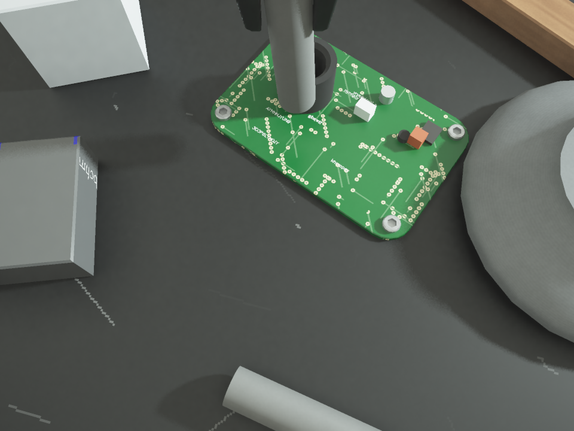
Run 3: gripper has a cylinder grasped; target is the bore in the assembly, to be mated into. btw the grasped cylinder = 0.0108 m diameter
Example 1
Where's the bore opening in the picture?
(306, 60)
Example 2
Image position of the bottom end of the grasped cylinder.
(296, 97)
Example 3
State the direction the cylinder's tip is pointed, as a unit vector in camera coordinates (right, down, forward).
[0.07, 0.37, 0.93]
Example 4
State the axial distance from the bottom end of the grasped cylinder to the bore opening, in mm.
4.6 mm
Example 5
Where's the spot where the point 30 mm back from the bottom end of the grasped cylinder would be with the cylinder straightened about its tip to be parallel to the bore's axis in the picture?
(299, 22)
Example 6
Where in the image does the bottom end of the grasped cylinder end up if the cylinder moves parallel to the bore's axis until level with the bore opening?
(296, 106)
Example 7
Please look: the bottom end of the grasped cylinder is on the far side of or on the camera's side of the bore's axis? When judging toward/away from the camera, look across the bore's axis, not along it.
camera's side
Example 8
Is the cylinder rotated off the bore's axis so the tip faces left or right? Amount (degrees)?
right, 4 deg
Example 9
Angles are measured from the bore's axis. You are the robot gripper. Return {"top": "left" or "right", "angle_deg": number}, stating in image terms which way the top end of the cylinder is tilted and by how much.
{"top": "left", "angle_deg": 4}
